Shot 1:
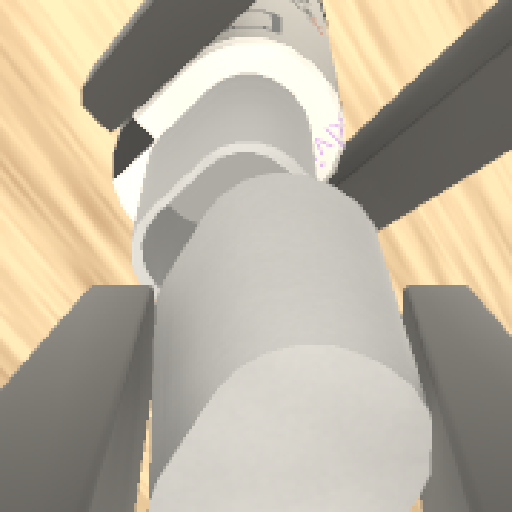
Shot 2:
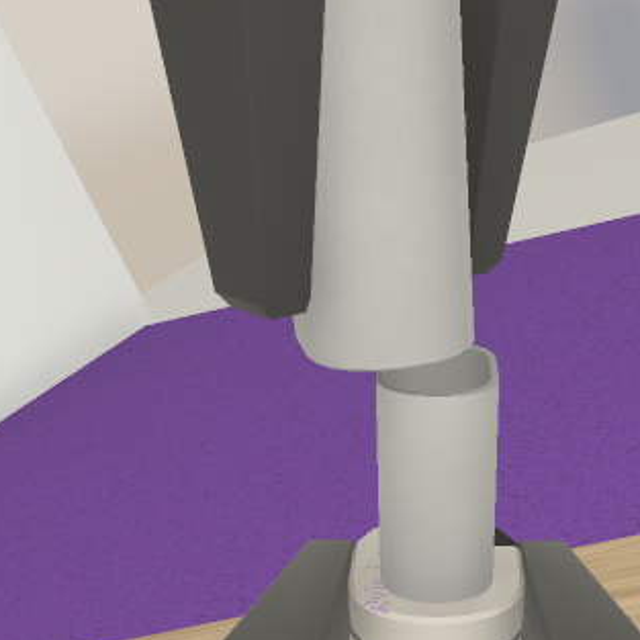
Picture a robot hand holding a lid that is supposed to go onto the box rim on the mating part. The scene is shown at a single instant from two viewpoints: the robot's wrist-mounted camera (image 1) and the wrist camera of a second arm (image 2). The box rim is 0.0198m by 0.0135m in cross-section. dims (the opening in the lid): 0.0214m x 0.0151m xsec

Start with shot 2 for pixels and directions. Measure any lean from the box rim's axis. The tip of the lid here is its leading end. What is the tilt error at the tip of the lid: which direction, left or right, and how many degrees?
Right, 3.5°
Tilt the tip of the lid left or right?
Left
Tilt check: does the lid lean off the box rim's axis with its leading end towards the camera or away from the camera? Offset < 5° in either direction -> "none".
none
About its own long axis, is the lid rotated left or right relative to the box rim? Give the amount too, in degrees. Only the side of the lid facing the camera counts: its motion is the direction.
Right, 14.9°
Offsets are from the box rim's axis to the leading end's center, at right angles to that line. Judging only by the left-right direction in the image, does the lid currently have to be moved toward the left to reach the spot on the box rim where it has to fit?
No
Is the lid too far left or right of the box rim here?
left
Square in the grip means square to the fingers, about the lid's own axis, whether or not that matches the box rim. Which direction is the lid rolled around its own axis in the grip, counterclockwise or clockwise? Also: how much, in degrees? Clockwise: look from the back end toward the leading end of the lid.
Clockwise, 31.1°
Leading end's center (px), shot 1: [266, 289]
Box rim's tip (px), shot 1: [224, 232]
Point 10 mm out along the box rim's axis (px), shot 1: [223, 271]
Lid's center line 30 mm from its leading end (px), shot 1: [286, 452]
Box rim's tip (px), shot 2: [437, 367]
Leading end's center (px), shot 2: [382, 337]
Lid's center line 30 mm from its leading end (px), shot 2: [358, 42]
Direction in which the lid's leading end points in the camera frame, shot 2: [0.05, 0.89, 0.46]
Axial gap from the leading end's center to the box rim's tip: 3 mm
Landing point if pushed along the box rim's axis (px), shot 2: [383, 366]
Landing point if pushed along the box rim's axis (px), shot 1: [266, 276]
